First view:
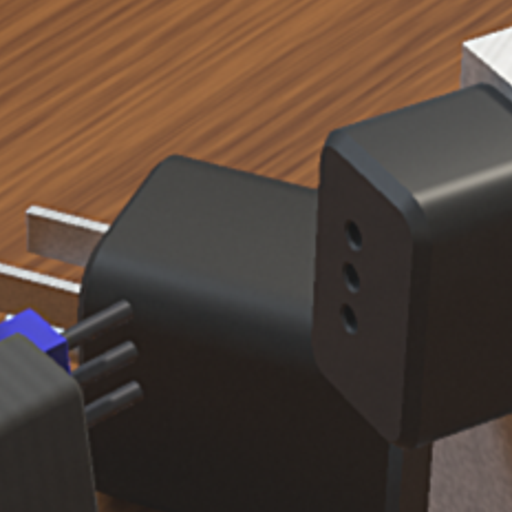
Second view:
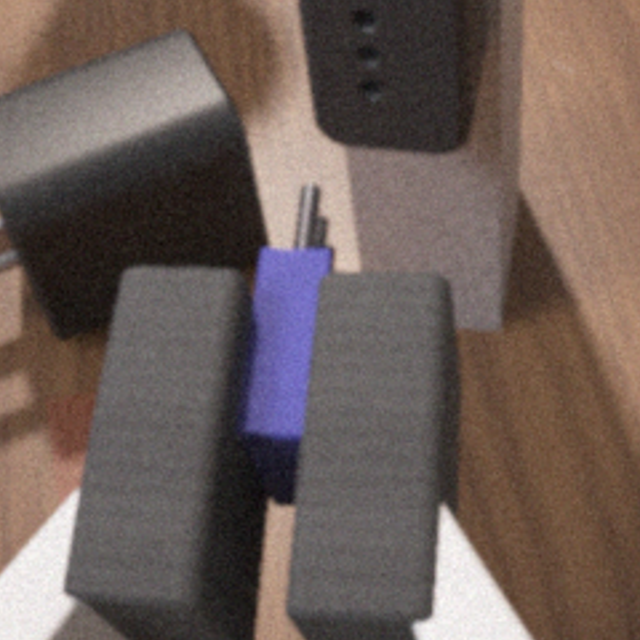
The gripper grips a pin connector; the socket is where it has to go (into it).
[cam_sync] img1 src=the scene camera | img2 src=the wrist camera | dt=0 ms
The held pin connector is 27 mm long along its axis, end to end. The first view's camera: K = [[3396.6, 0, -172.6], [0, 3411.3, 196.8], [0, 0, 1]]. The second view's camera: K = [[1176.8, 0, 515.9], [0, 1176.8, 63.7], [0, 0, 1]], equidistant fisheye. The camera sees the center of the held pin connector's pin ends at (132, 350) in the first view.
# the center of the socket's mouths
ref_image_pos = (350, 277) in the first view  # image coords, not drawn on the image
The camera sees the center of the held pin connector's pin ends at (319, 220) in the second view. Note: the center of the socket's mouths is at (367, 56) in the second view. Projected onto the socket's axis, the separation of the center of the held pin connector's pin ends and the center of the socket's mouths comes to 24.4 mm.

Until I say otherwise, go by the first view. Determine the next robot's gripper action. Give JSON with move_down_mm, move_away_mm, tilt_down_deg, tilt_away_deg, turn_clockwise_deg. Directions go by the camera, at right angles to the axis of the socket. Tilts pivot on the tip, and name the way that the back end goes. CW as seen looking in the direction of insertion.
{"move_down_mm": 0.0, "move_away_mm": 0.0, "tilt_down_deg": -8, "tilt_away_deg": 0, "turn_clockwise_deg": 1}
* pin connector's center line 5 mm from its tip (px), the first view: (89, 373)
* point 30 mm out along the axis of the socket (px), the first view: (81, 368)
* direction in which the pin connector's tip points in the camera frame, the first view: [0.85, -0.41, 0.33]
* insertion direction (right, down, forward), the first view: [0.91, -0.28, 0.32]
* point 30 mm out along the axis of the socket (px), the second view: (307, 265)
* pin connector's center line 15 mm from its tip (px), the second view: (303, 356)
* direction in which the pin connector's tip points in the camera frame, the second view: [0.00, -0.74, 0.67]
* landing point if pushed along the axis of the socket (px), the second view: (367, 56)
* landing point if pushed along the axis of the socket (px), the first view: (350, 277)
